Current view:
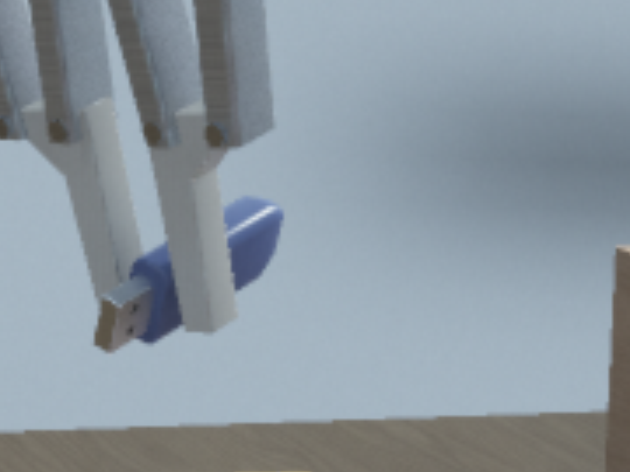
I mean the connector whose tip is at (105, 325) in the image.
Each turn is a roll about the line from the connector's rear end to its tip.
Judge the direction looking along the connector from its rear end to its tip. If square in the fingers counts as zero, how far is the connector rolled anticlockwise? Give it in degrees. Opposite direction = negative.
26

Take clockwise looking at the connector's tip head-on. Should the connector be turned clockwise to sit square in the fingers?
no

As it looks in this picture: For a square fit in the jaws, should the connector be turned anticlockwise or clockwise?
anticlockwise
